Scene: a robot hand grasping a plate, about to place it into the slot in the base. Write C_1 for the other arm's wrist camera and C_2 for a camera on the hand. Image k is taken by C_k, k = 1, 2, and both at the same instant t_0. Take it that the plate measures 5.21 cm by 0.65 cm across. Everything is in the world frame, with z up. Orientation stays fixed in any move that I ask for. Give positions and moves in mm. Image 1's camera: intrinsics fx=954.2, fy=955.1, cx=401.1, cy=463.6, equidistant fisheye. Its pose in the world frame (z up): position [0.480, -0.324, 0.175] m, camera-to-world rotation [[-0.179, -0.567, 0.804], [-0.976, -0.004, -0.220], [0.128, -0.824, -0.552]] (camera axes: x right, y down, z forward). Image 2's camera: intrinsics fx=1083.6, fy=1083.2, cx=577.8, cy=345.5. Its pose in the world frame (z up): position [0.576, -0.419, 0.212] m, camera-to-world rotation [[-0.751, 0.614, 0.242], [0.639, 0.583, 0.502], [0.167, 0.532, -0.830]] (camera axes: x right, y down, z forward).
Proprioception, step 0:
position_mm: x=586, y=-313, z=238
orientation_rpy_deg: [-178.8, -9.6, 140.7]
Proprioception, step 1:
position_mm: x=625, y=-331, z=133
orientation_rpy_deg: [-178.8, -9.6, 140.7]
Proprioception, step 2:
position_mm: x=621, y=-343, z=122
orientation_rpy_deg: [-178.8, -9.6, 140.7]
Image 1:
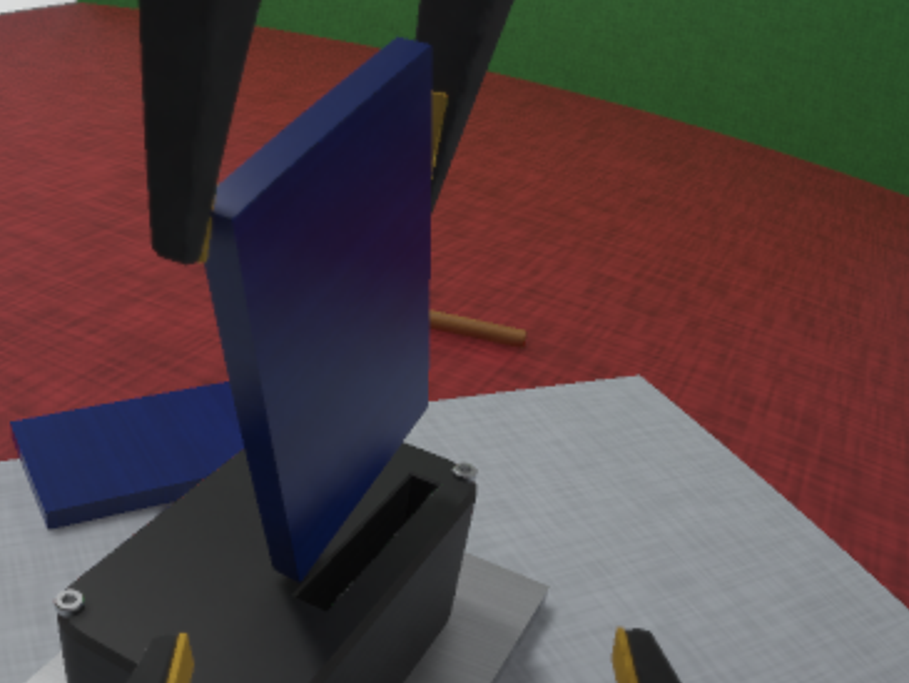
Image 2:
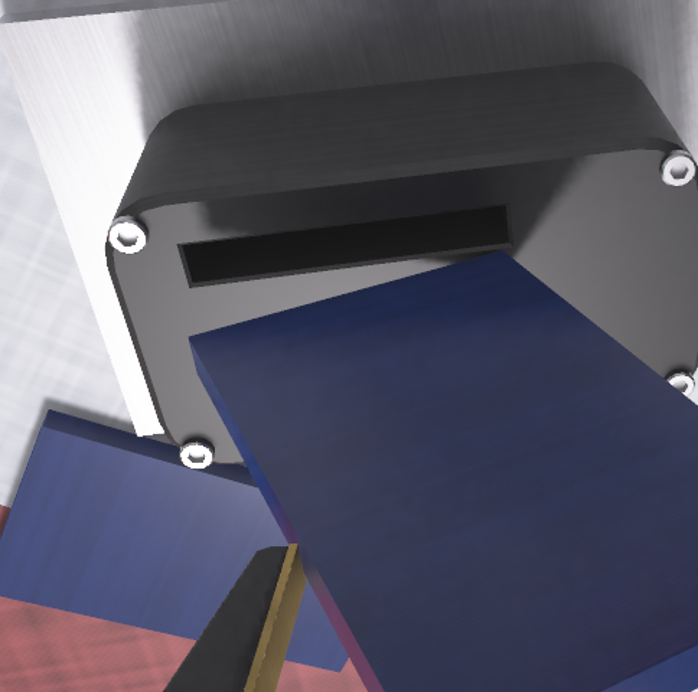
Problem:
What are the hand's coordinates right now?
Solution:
x=621, y=-343, z=122
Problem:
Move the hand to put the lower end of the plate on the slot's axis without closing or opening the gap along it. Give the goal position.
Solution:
x=618, y=-348, z=122
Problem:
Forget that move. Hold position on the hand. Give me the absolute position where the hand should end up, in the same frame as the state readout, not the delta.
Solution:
x=621, y=-343, z=122
